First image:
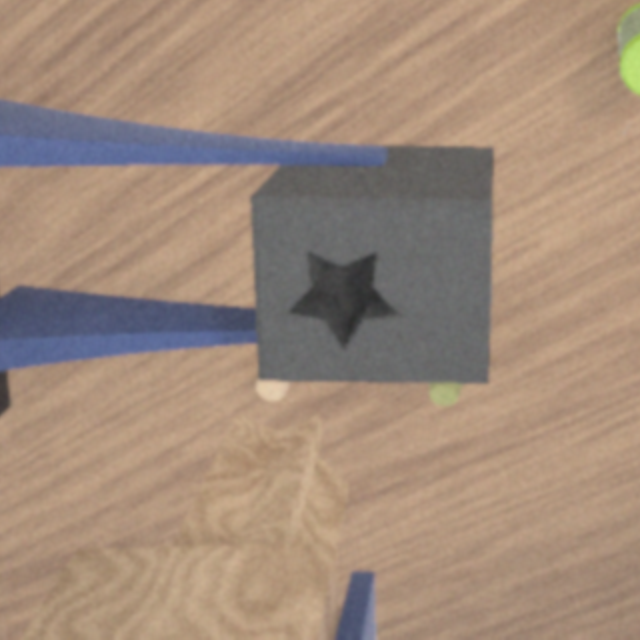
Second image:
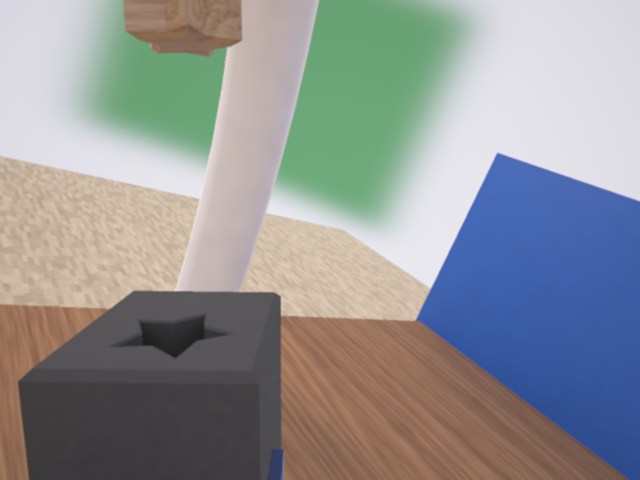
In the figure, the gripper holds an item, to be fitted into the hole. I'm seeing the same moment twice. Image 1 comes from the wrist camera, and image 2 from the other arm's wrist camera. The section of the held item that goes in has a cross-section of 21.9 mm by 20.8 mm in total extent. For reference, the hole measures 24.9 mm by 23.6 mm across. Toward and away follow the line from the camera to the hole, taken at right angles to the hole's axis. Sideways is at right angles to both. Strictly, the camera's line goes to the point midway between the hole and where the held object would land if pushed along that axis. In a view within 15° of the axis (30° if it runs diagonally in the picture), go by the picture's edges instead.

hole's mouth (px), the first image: [342, 297]
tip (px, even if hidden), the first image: [282, 463]
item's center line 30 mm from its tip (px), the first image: [240, 582]
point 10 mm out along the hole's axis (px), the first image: [334, 314]
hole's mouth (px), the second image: [173, 332]
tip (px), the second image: [185, 46]
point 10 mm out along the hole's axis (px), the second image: [171, 289]
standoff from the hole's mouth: 60.8 mm
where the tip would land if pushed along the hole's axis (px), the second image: [195, 332]
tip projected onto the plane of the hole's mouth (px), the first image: [343, 317]
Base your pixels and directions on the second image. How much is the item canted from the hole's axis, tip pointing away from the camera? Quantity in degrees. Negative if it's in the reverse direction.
-3
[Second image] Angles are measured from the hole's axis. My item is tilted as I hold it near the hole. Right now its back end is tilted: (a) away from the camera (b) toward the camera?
a
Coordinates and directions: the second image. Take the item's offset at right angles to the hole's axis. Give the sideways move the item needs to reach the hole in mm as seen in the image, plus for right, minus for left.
-4.7 mm
